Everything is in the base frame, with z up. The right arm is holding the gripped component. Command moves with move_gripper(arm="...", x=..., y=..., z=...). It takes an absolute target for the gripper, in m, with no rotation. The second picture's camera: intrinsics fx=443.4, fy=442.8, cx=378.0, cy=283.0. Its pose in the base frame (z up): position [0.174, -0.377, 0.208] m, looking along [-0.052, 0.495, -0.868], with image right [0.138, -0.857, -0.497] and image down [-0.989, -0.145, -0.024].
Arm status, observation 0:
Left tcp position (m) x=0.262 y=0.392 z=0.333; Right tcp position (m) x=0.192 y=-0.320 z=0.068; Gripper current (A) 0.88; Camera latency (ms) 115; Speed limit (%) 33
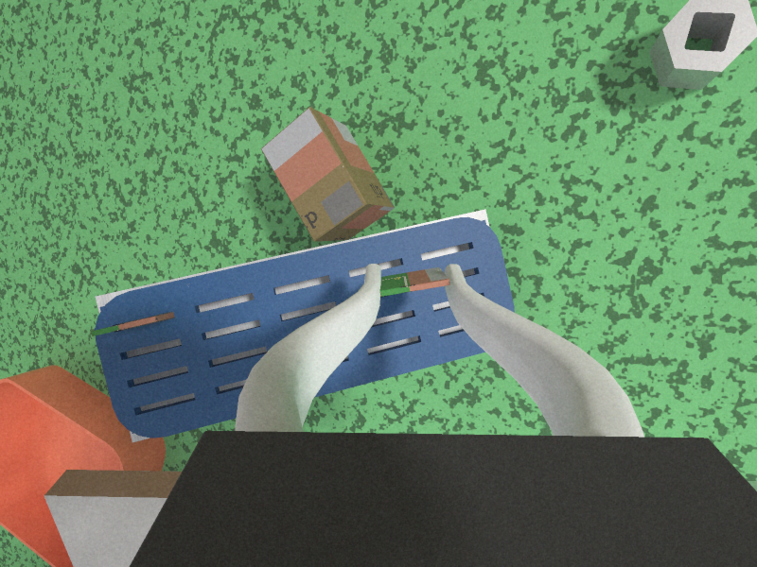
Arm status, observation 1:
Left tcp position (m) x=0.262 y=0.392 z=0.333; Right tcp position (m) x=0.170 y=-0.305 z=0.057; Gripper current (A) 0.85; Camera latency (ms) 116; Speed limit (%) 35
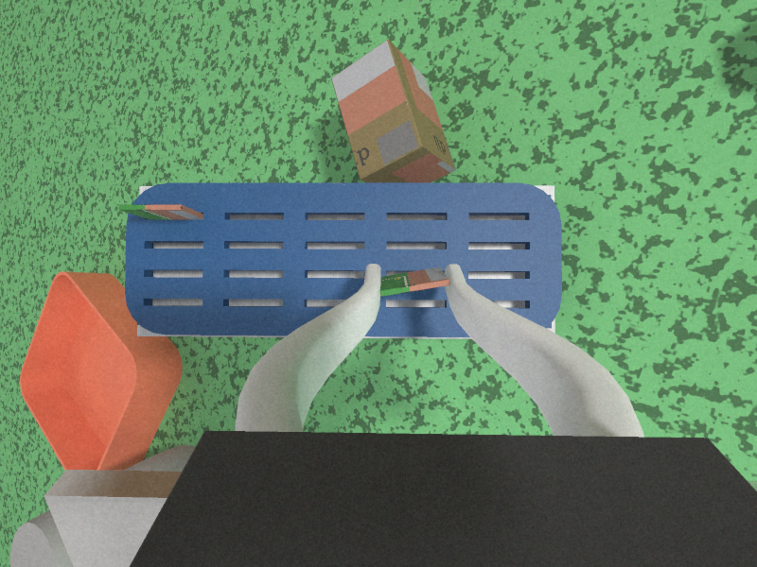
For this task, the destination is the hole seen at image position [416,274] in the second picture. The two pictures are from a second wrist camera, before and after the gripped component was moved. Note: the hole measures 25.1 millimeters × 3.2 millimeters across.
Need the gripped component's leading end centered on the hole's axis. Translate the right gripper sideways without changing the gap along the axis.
move_gripper(arm="right", x=0.170, y=-0.307, z=0.056)

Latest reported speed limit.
35%
